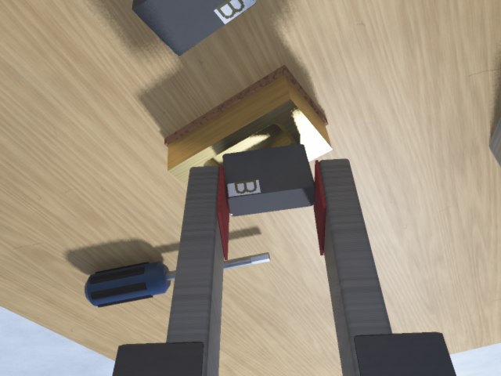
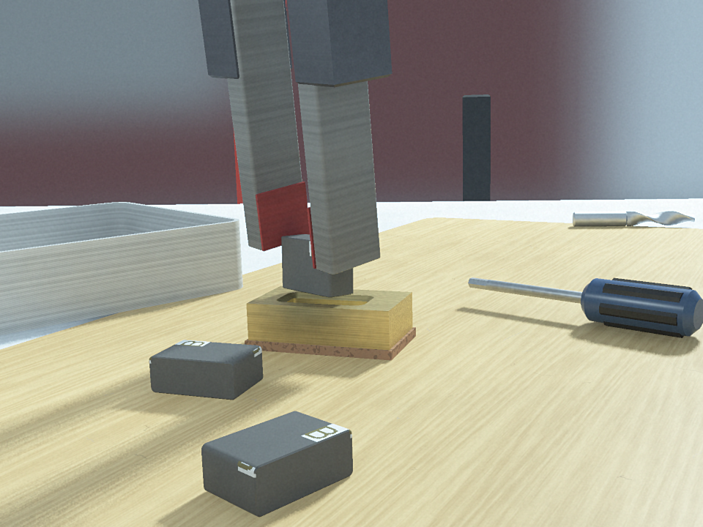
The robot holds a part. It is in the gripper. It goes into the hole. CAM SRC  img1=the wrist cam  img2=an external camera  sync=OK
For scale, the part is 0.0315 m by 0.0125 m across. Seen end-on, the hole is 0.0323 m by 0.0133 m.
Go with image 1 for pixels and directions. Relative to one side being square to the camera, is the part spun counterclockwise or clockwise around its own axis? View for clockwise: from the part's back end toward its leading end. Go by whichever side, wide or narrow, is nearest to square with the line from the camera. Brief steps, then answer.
Across its leading end, its midline runs from (223, 164) to (304, 153)
Square to the camera, that would run from (224, 166) to (304, 151)
So it's rolled about 5° clockwise
=> clockwise

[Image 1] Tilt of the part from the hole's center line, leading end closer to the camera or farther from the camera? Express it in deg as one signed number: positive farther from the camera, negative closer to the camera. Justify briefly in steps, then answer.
Leading end at (263, 158)
20 mm back along its center line: (271, 200)
If it were straight, that would be at (270, 199)
The difference has a component of 1.5 px farther from the camera
At about 1.71 px/mm, that's 1.5 / 1.71 = 0.9 mm
Its back end leans asin(0.9 / 20) = 3° that way, so its leading end points closer to the camera
=> -3

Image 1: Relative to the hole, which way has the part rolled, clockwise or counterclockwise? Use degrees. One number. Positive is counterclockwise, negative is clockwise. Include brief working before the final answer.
Across its leading end, its midline runs from (223, 164) to (304, 153)
Matched to the hole, that would run from (231, 176) to (298, 140)
So it's rolled about 31° clockwise
=> -31
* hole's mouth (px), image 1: (249, 155)
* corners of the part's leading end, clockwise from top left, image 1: (221, 153), (304, 142), (303, 163), (225, 174)
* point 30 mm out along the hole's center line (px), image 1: (258, 217)
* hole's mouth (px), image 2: (325, 298)
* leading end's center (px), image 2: (317, 290)
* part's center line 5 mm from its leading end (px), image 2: (316, 278)
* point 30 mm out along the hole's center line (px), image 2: (322, 222)
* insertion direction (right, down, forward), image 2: [0.03, 0.98, 0.18]
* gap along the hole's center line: 2.2 mm
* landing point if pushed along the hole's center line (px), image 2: (317, 296)
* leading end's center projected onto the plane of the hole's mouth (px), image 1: (263, 154)

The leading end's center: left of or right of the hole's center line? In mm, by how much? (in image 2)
3.0 mm left

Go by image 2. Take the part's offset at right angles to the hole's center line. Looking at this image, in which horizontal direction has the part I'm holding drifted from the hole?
To the left.
